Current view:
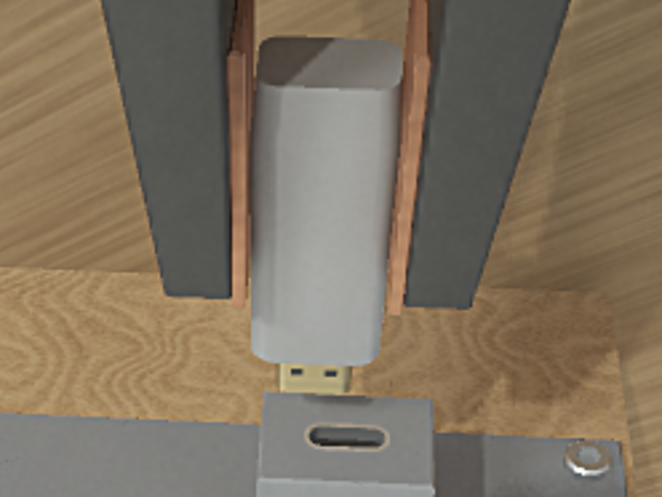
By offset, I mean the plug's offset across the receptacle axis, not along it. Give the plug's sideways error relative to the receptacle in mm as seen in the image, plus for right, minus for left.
-4.2 mm
